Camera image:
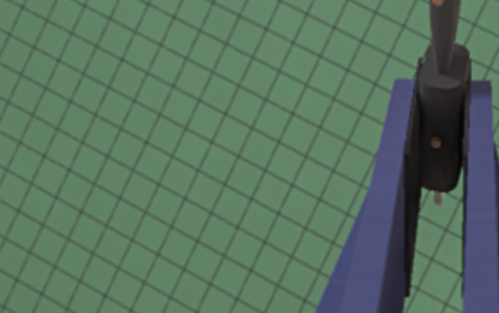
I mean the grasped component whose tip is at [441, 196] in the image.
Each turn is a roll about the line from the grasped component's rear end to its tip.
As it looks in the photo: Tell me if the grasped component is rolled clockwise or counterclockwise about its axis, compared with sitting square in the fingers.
Clockwise
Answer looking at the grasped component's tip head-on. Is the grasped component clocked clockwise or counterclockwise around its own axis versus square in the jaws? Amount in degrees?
Counterclockwise, 10°
